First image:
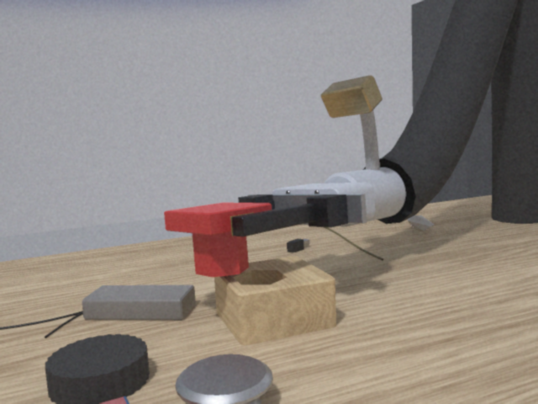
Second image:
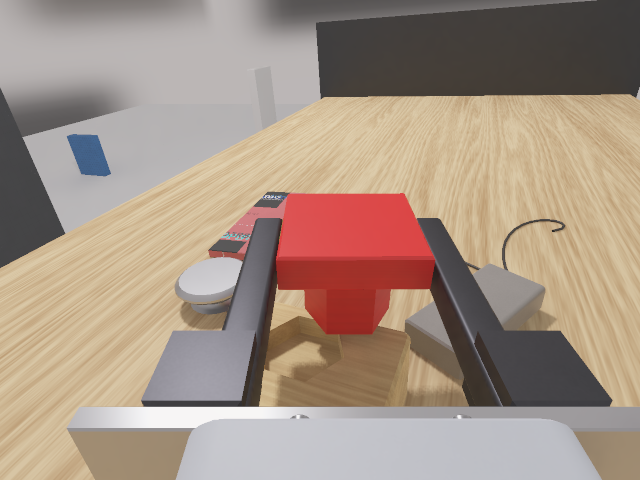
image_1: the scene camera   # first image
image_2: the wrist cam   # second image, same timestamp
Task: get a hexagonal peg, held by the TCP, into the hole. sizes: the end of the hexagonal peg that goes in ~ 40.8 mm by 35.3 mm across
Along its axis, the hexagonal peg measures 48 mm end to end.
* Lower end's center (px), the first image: (222, 270)
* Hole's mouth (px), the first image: (259, 277)
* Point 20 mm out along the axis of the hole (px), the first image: (258, 251)
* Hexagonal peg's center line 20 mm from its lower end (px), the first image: (220, 244)
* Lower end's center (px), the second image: (346, 308)
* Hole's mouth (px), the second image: (301, 345)
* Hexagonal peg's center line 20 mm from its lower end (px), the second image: (348, 274)
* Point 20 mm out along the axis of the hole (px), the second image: (297, 311)
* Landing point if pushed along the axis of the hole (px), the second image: (347, 316)
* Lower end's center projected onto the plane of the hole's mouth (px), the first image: (223, 277)
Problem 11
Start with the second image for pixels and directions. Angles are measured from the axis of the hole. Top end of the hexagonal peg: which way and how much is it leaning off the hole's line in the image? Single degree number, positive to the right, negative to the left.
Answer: 3°
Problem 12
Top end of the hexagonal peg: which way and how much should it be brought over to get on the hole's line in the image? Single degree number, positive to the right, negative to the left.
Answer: -3°
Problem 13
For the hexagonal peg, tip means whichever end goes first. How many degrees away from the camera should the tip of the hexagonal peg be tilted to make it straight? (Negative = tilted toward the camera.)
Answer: -2°
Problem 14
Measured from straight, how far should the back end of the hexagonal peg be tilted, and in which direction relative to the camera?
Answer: 2°, away from the camera
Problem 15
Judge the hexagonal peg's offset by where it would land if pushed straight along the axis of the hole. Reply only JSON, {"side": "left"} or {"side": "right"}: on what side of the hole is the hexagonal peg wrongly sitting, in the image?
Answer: {"side": "right"}
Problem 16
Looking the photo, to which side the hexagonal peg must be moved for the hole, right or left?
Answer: Left
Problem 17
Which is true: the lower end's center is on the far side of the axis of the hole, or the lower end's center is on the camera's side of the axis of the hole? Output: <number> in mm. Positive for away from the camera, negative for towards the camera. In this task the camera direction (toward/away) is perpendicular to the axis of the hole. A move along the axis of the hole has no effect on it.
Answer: 16.8
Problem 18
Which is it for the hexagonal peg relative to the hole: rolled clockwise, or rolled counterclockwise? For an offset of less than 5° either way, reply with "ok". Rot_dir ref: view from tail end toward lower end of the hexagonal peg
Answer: Counterclockwise
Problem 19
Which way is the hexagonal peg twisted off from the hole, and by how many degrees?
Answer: Counterclockwise, 24°
